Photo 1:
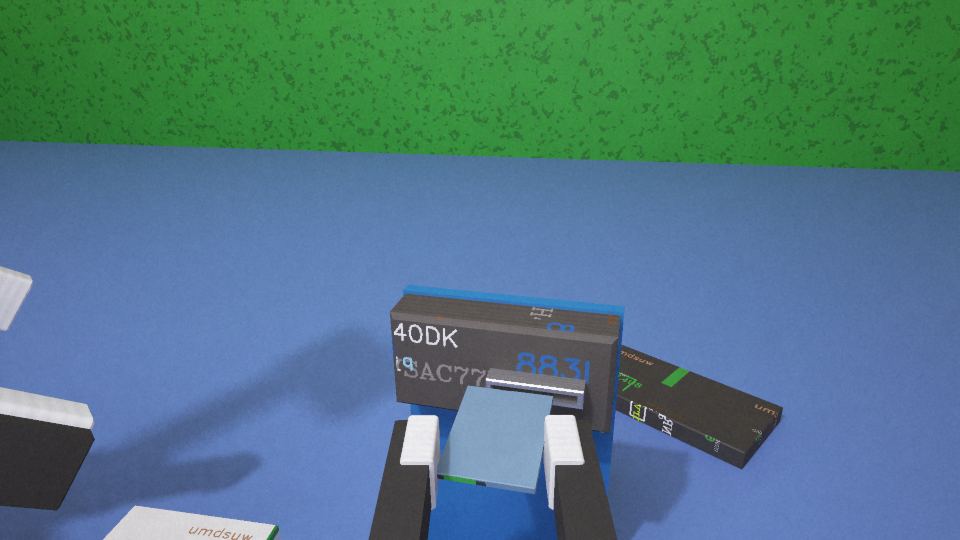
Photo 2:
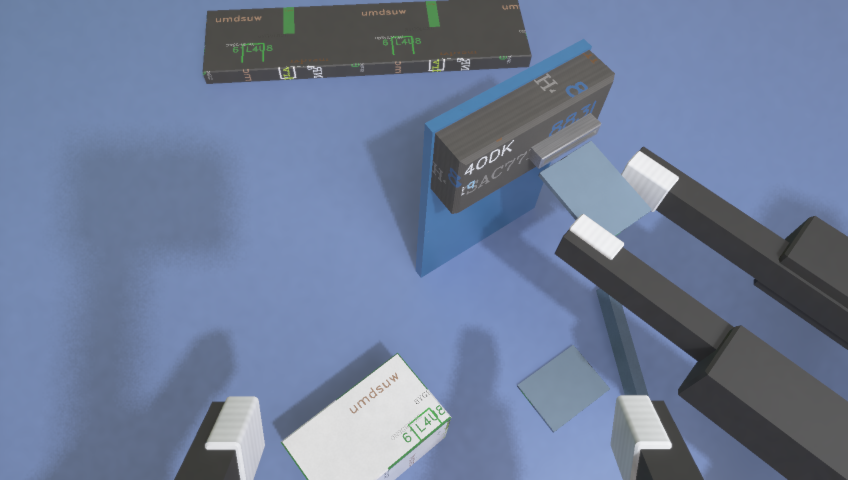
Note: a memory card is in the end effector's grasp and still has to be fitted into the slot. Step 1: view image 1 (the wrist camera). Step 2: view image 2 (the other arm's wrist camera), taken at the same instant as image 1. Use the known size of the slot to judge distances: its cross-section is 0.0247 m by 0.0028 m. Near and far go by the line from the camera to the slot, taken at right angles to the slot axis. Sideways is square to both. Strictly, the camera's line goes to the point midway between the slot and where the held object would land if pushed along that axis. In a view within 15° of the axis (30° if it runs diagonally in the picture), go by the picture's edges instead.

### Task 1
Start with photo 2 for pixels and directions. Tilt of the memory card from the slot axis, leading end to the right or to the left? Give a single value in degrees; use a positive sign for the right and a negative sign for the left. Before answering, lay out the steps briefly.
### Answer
Leading end at (564, 157)
30 mm back along its center line: (621, 223)
If it were straight, that would be at (624, 219)
The difference has a component of 5.0 px to the left
At about 3.1 px/mm, that's 5.0 / 3.1 = 1.6 mm
Its back end leans asin(1.6 / 30) = 3° that way, so its leading end points to the right
Final answer: 3
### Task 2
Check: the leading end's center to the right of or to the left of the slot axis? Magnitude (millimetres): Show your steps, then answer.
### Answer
Leading end at (564, 157), slot at (570, 146)
Gap along the axis ≈ 3.2 mm
Pushed straight in, it lands at (558, 151)
Its miss has a component of 12.0 px to the left
Scale that way ≈ 2.94 px/mm
Offset = 12.0 / 2.94 = 4.1 mm
Final answer: 4.1 mm left
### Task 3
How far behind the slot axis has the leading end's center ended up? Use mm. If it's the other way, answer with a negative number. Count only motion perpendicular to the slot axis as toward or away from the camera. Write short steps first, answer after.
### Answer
Photo 2: leading end at (564, 157), slot at (570, 146)
Photo 1: leading end at (509, 393), slot at (533, 394)
Let g be the gap along the axis, d the offset away from photo 2's camera, and s the offset to the right in photo 2
s ≈ -4.1 mm
In photo 2 it looks 1.4 mm out along the axis: 0.94 g + 0.34 d = 1.4
In photo 1 it looks -6.3 mm across the axis (right is positive): 0.73 d + 0.68 s = -6.3
Solving: g = 3.2 mm, d = -4.8 mm
Final answer: -4.8
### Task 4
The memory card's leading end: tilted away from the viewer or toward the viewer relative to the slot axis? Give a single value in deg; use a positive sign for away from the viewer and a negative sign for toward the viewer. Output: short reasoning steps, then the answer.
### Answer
If it were straight, the memory card would be seen about 71° from end-on
It's seen about 77° from end-on
Its back end leans 77 - 71 = 6° away from the viewer, so its leading end points toward the viewer
Final answer: -6
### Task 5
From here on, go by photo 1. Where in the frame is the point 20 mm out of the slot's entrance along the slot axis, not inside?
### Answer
(519, 439)
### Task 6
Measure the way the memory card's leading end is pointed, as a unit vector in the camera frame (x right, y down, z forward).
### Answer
[0.23, -0.49, 0.84]
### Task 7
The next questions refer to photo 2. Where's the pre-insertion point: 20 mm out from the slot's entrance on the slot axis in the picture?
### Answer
(609, 185)
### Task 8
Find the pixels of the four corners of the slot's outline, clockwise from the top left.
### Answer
(544, 159), (597, 128), (595, 133), (543, 164)
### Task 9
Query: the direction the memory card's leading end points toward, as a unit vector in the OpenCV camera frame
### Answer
[-0.58, -0.77, 0.26]
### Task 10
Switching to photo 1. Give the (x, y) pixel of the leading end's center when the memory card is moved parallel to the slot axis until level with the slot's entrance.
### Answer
(512, 386)
